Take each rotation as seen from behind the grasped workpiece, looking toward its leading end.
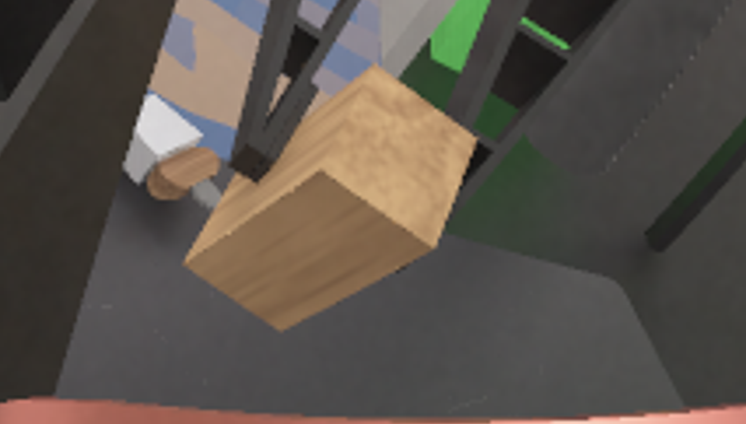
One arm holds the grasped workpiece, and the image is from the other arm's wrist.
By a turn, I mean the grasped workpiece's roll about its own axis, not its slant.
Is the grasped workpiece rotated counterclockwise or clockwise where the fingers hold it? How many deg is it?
counterclockwise, 7 degrees
